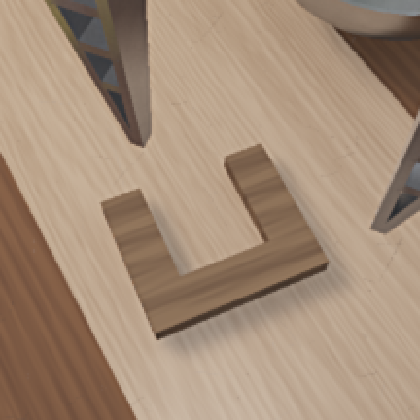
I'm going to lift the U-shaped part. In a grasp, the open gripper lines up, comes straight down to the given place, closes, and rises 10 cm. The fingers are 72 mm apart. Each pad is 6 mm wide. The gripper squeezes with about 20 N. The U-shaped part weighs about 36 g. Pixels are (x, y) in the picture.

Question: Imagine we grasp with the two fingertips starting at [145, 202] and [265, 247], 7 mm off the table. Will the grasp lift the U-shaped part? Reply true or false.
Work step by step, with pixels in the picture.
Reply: Way in: a finger hits the U-shaped part at [275, 242].
Answer: false
